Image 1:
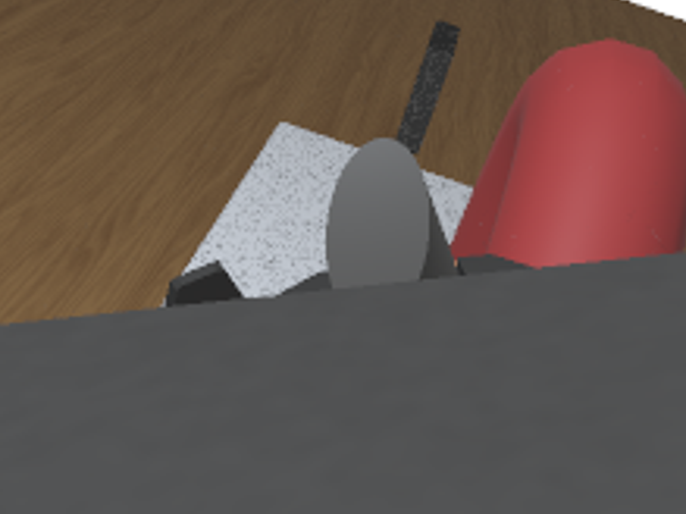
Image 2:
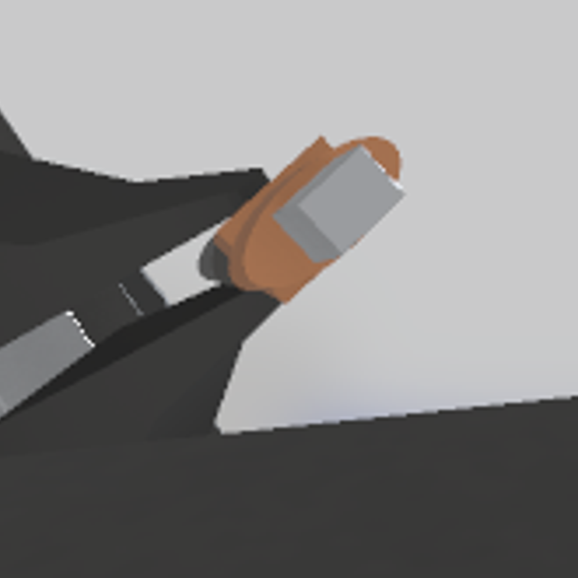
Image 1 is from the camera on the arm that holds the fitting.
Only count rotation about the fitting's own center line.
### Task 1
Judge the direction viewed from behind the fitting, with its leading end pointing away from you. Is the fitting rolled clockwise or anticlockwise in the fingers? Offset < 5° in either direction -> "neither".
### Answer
clockwise

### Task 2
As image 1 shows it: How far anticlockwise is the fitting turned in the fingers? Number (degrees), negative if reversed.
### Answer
-10
